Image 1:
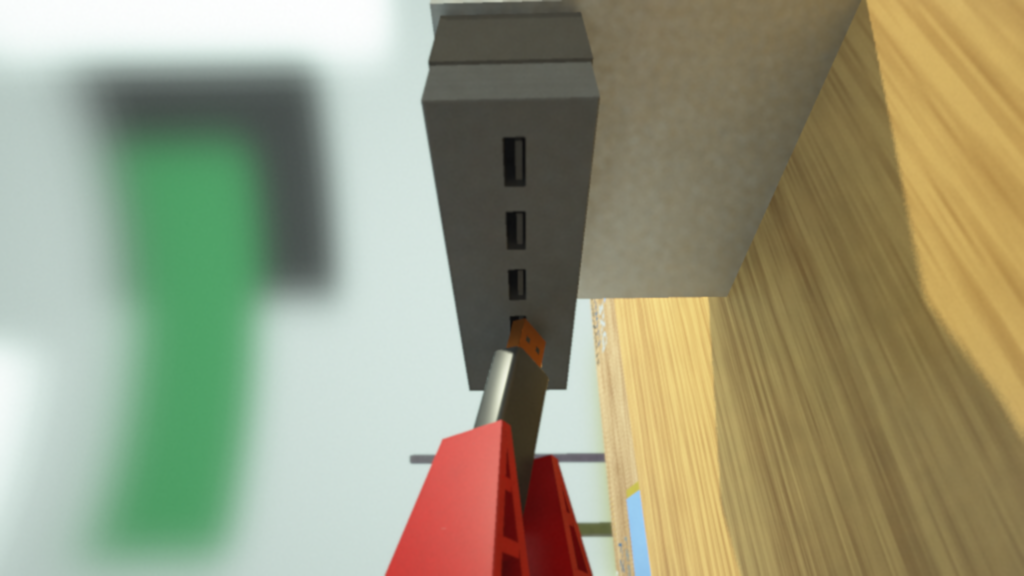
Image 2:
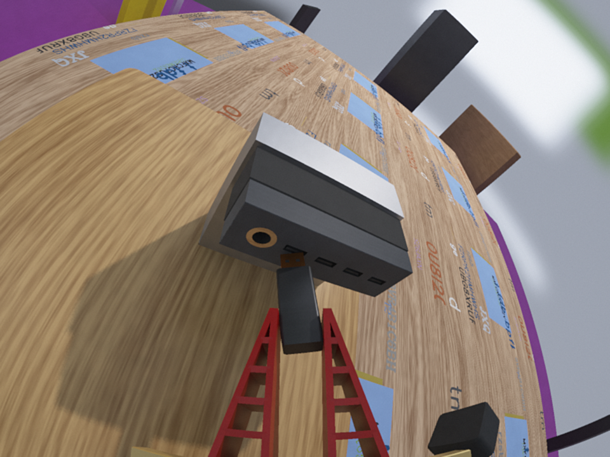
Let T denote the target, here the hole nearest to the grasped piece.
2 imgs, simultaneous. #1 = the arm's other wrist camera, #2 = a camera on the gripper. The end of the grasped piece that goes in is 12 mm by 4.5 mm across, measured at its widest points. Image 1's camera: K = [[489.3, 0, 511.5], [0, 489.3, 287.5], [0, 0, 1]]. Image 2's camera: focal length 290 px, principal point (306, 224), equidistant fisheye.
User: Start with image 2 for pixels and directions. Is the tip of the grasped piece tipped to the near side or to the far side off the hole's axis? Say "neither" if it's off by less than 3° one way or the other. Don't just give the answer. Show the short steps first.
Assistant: If it were straight, the grasped piece would be seen about 54° from end-on
It's seen about 44° from end-on
Its back end leans 54 - 44 = 10° to the near side, so its tip points to the far side
Answer: Far side
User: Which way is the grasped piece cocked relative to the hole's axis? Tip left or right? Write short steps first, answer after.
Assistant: Tip at (291, 256)
50 mm back along its center line: (302, 340)
If it were straight, that would be at (288, 348)
The difference has a component of 13.0 px right
At about 2.41 px/mm, that's 13.0 / 2.41 = 5.4 mm
Its back end leans asin(5.4 / 50) = 6° that way, so its tip points left
Answer: Left
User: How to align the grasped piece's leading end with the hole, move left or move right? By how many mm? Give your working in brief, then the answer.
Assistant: Tip at (291, 256), hole at (295, 250)
Gap along the axis ≈ 1.2 mm
Pushed straight in, it lands at (291, 254)
Its miss has a component of 3.1 px left
Scale that way ≈ 1.93 px/mm
Offset = 3.1 / 1.93 = 1.6 mm
Answer: 1.6 mm right
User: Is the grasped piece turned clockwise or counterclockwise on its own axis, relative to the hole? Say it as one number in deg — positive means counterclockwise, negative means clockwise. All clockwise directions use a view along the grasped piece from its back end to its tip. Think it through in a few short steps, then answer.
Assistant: Across its tip, its midline runs from (280, 257) to (303, 255)
Matched to the hole, that would run from (281, 252) to (301, 259)
So it's rolled about 32° counterclockwise
Answer: 32
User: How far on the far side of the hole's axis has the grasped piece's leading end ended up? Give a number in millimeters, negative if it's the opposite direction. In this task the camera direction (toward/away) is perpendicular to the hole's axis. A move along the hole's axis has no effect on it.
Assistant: 3.1
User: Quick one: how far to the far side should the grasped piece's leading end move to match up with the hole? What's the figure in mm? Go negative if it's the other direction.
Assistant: -3.1
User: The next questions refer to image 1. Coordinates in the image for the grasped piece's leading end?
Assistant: (529, 331)
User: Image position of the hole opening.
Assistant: (518, 328)
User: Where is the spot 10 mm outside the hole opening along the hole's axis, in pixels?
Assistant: (518, 356)
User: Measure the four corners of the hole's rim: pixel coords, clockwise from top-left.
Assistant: (509, 315), (526, 315), (526, 340), (510, 341)
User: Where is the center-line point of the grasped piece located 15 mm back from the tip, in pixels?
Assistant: (520, 373)
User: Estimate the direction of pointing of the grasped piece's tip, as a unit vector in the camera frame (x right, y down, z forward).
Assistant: [0.20, -0.72, 0.67]
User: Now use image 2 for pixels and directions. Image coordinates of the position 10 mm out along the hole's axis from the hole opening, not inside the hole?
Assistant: (294, 267)
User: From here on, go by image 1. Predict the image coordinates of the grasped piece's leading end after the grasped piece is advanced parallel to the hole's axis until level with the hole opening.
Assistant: (529, 328)
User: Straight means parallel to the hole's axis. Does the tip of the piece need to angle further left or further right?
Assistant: Further left
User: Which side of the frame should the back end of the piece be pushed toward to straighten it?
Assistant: Right
